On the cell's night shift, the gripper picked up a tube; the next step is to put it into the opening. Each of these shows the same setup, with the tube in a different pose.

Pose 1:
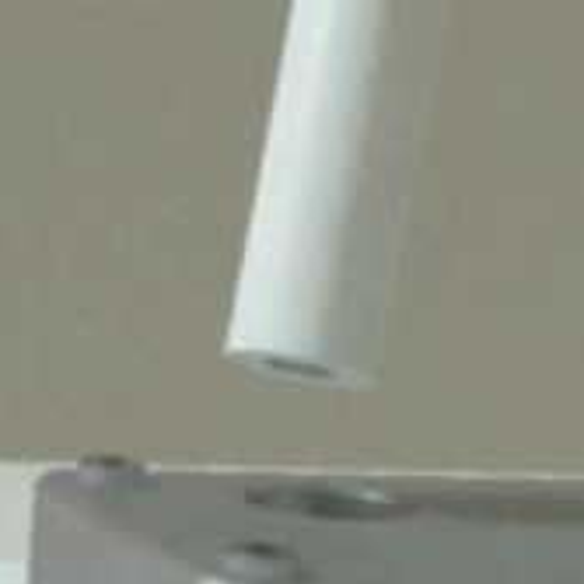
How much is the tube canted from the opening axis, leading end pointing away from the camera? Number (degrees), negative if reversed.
-17
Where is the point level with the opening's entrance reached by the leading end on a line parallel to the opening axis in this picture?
(288, 496)
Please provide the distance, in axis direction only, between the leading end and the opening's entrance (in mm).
10

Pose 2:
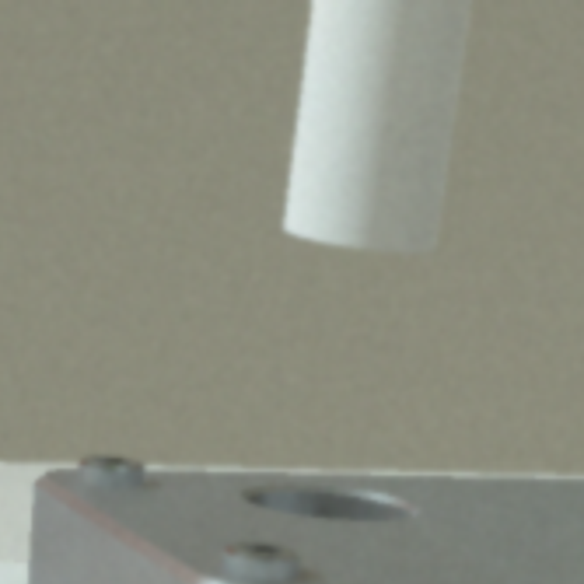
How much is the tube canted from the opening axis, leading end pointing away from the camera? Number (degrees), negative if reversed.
+2
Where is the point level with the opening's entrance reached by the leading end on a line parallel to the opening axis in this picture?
(334, 502)
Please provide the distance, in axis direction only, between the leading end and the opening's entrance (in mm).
20

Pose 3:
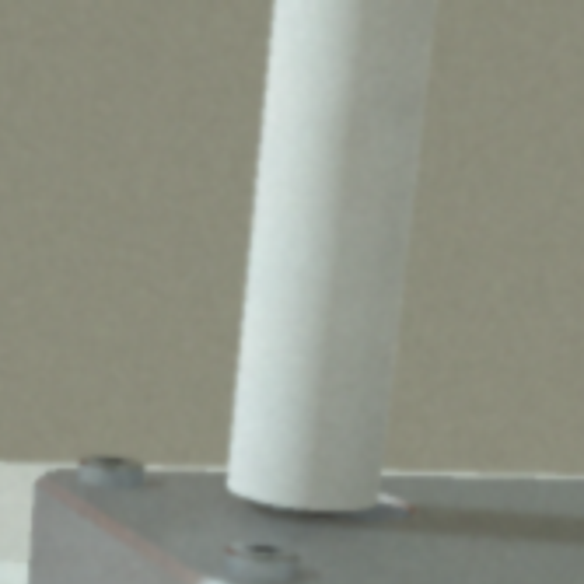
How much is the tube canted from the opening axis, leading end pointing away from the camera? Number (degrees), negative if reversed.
+2
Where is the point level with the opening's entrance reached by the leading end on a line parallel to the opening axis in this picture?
(301, 510)
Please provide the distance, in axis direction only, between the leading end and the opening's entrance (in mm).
1
